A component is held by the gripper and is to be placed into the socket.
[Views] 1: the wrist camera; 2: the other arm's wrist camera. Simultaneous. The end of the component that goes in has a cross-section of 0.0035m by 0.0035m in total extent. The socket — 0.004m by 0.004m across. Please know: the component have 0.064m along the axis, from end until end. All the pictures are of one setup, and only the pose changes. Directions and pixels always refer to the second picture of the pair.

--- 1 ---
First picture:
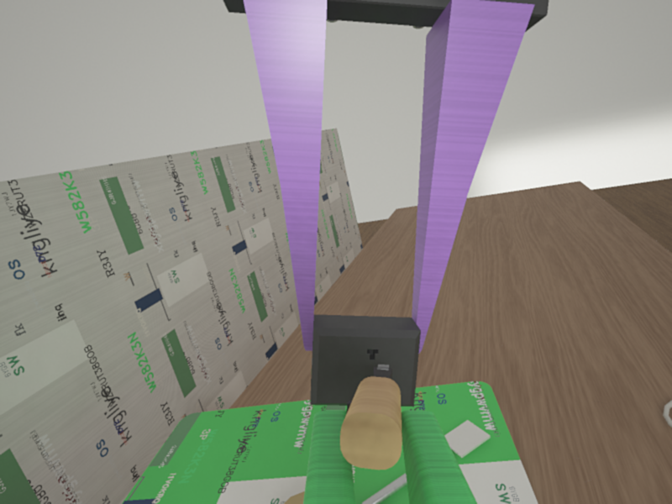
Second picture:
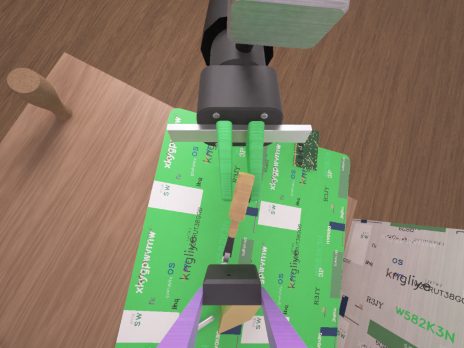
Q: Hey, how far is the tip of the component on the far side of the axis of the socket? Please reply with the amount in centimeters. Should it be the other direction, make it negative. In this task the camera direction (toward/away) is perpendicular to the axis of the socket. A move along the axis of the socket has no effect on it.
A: 0.10
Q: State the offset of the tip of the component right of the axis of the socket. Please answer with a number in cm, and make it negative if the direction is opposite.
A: -0.24

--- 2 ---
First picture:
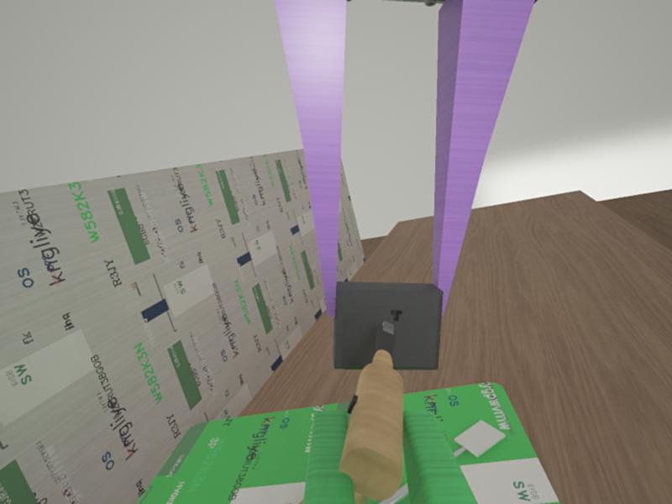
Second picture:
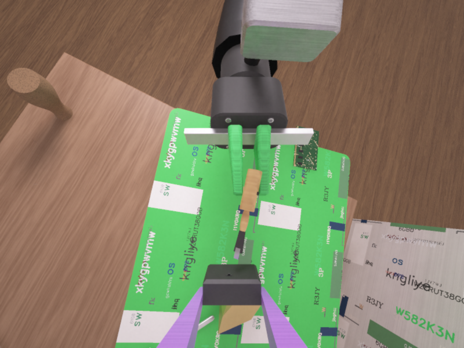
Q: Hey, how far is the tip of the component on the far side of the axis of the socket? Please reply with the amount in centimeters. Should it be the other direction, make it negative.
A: 0.07
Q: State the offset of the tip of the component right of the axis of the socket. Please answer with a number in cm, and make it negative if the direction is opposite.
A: 0.54

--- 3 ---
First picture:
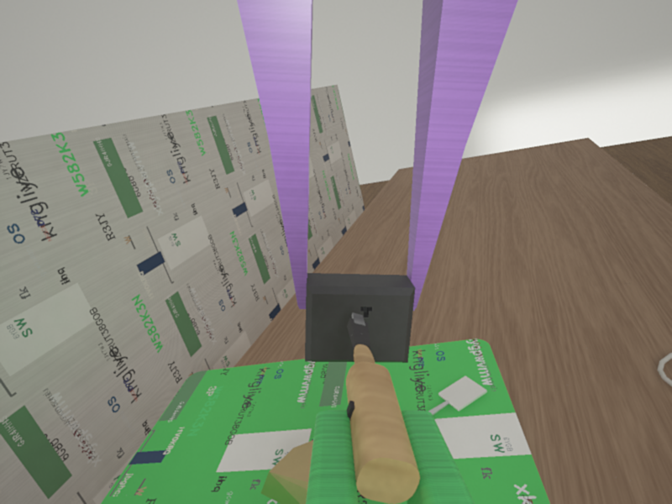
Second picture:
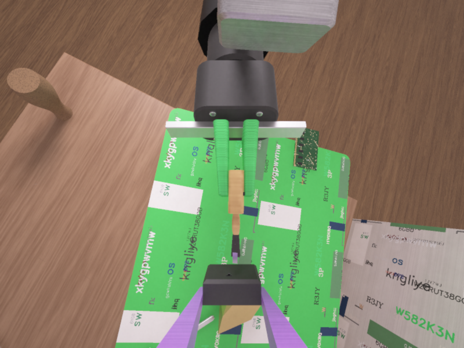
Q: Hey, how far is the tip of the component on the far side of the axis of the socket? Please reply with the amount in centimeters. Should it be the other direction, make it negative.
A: -0.18
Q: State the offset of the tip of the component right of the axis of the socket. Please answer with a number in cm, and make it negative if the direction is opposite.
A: 0.46

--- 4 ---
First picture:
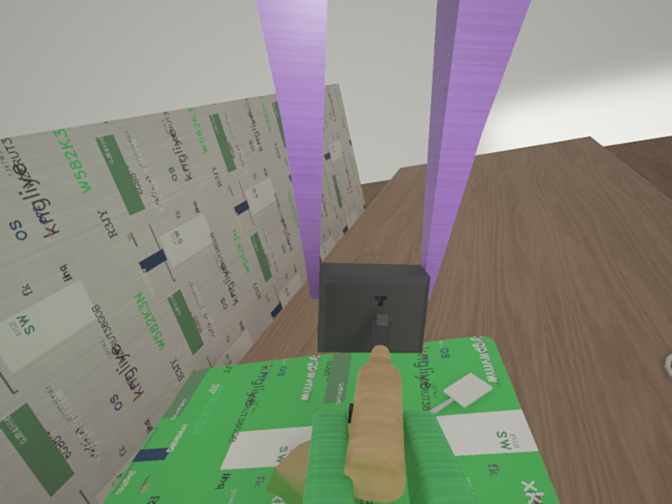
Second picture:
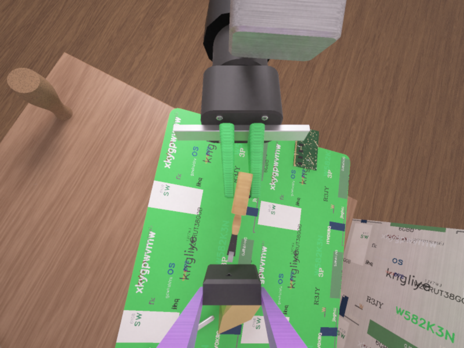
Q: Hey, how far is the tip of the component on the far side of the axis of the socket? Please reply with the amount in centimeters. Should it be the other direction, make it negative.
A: 0.28
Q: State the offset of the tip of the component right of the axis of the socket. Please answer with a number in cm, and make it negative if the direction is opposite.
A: 0.06

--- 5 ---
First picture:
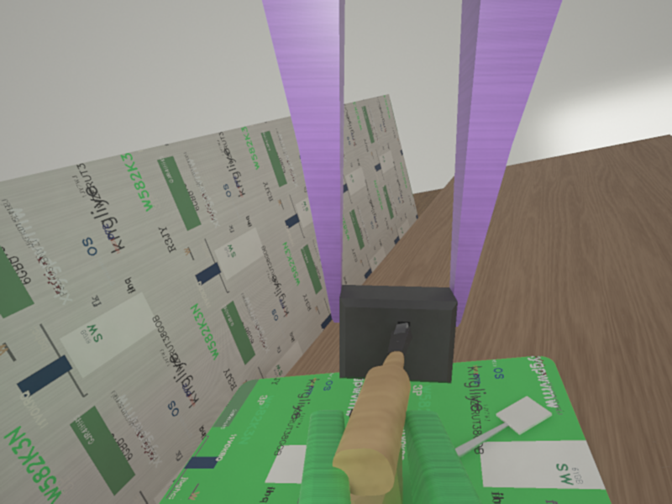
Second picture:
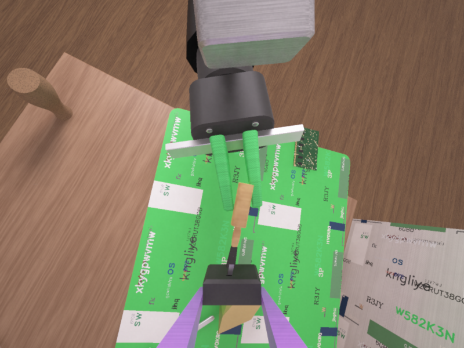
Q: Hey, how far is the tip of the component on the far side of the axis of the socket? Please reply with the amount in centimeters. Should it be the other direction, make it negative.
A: 0.00
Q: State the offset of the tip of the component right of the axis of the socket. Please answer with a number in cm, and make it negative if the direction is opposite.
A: 0.01
